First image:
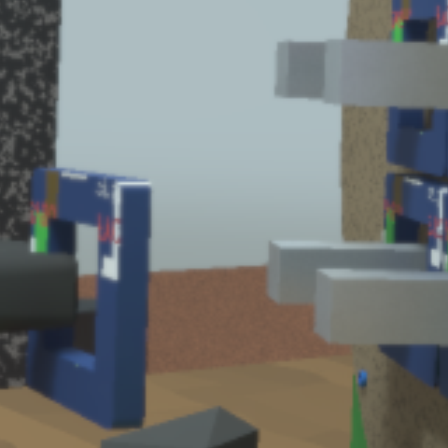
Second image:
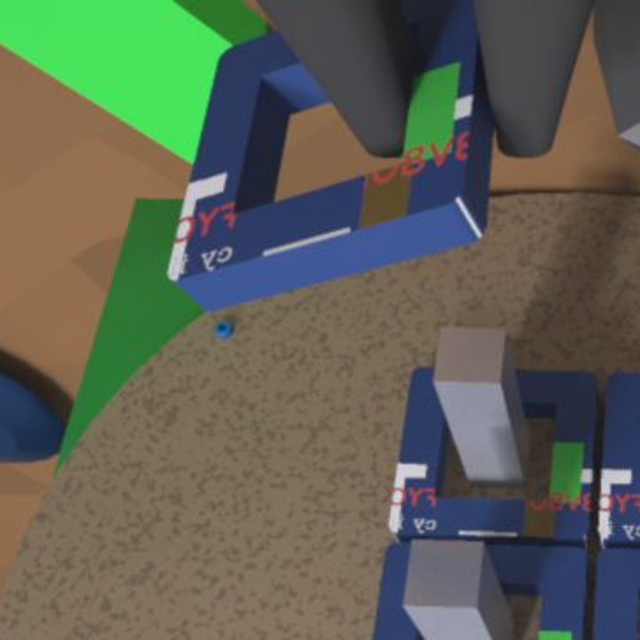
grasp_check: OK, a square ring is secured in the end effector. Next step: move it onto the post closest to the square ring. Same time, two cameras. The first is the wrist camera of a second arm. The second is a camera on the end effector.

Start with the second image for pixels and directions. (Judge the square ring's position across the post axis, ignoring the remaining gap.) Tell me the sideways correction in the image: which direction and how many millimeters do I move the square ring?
Right, 7.1 mm

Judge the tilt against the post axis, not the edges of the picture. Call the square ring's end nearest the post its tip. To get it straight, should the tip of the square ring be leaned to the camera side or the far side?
Lean it 6° to the far side.

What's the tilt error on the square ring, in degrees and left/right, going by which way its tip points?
16° right

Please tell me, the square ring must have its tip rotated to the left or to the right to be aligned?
To the left.

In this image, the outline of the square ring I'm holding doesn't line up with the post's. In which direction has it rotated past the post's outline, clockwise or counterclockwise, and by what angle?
Counterclockwise, 2°.
